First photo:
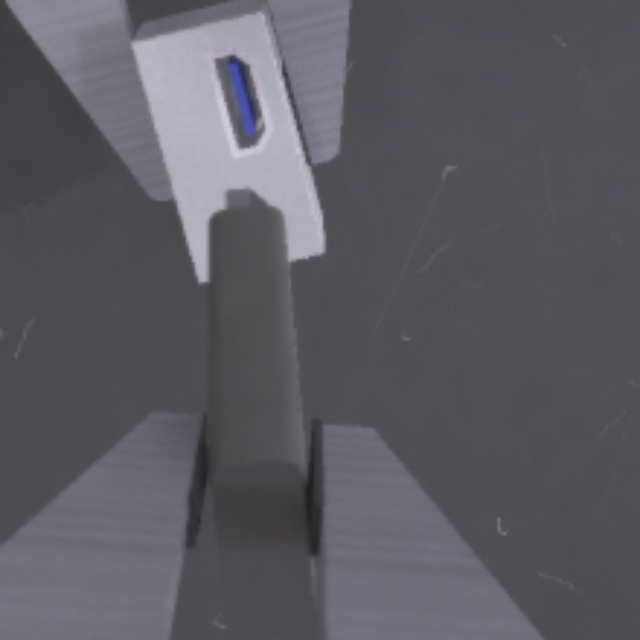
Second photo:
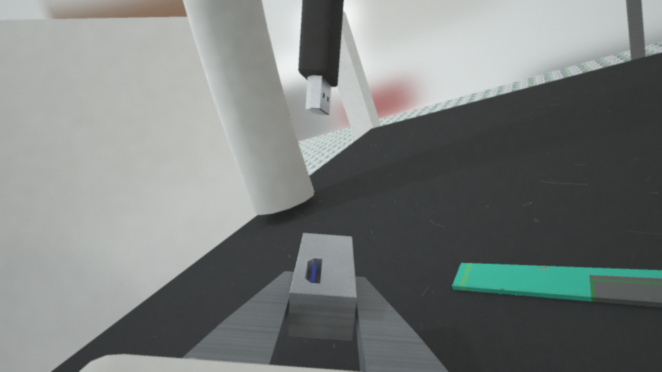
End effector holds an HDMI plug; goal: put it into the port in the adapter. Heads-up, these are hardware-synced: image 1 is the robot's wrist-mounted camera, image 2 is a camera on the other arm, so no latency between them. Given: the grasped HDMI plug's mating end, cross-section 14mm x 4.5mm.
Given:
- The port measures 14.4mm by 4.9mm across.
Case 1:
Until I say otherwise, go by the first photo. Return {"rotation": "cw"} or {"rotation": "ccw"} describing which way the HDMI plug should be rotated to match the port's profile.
{"rotation": "ccw"}
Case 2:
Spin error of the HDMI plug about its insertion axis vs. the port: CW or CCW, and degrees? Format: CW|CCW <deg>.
CW 10
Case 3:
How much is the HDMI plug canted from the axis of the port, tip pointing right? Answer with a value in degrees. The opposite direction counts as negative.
-3
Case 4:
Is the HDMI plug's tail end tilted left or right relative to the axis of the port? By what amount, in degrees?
3° right
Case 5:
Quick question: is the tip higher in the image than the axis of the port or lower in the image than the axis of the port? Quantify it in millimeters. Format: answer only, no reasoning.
4 mm lower
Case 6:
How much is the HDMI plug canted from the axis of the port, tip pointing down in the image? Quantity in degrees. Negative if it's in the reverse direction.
-12
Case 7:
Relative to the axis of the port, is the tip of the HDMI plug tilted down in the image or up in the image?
up
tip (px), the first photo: [251, 241]
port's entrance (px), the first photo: [241, 101]
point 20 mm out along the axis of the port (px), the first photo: [235, 137]
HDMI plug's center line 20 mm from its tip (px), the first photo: [255, 347]
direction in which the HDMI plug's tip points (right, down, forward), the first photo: [-0.09, -0.39, 0.91]
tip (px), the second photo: [317, 112]
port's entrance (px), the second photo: [313, 270]
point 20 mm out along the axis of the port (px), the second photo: [317, 213]
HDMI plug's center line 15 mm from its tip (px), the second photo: [320, 58]
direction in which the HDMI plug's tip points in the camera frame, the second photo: [-0.07, 0.99, 0.10]
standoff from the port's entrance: 50 mm
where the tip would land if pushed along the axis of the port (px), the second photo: [308, 262]
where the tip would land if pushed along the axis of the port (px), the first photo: [262, 125]
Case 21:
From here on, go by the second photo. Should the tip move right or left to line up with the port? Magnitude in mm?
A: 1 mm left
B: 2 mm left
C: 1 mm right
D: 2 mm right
D
